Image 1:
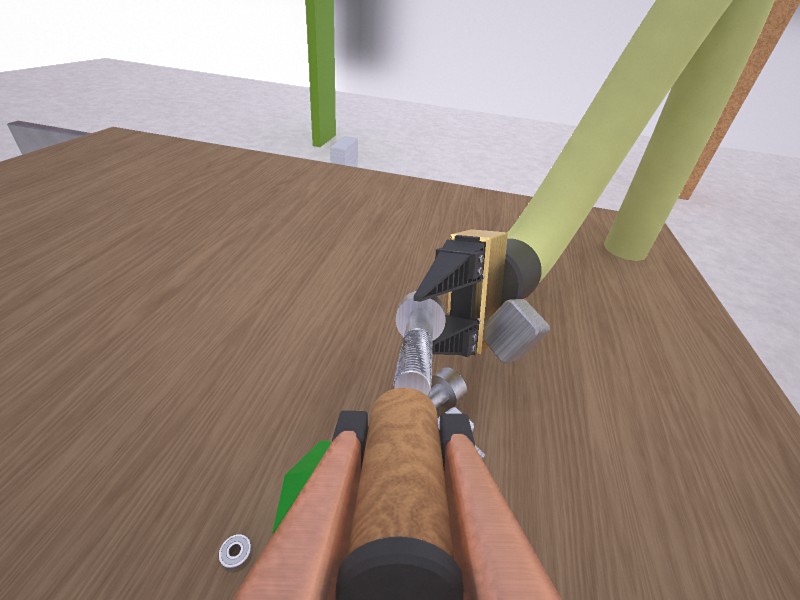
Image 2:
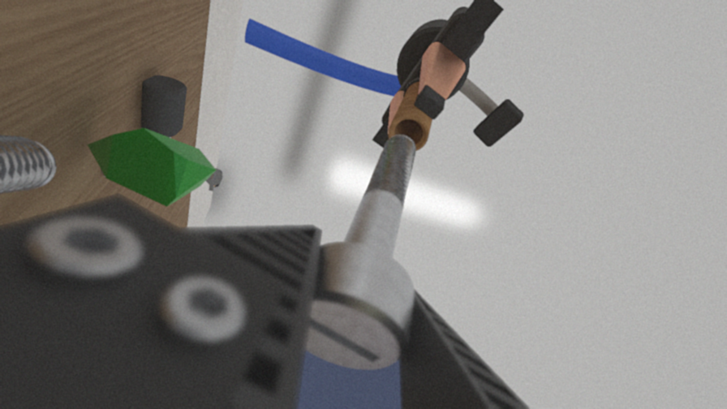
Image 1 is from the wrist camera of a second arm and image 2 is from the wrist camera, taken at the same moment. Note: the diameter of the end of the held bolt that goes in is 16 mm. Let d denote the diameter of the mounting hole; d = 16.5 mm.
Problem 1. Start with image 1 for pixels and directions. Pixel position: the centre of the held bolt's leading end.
[411, 388]
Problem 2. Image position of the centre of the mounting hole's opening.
[404, 417]
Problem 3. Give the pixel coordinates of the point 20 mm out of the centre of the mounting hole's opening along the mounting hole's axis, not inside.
[404, 388]
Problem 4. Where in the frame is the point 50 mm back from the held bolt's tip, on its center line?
[417, 341]
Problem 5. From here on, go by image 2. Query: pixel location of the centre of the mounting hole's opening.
[408, 134]
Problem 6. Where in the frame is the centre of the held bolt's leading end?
[400, 149]
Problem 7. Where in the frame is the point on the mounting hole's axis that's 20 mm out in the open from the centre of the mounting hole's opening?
[402, 151]
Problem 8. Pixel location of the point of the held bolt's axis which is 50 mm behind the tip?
[380, 209]
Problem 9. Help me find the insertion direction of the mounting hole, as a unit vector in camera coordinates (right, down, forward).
[0.27, -0.63, 0.73]
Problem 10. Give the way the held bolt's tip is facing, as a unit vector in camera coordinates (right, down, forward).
[0.24, -0.59, 0.77]
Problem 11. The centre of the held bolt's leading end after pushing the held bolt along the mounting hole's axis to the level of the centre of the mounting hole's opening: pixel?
[407, 128]
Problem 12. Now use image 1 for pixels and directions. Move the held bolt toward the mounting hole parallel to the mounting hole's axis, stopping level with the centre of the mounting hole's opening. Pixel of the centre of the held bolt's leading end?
[412, 423]
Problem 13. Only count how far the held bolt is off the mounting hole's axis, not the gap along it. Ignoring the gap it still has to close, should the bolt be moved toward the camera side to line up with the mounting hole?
Yes
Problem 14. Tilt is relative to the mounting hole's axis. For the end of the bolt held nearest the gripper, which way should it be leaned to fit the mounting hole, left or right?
left
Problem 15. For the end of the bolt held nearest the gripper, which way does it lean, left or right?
right
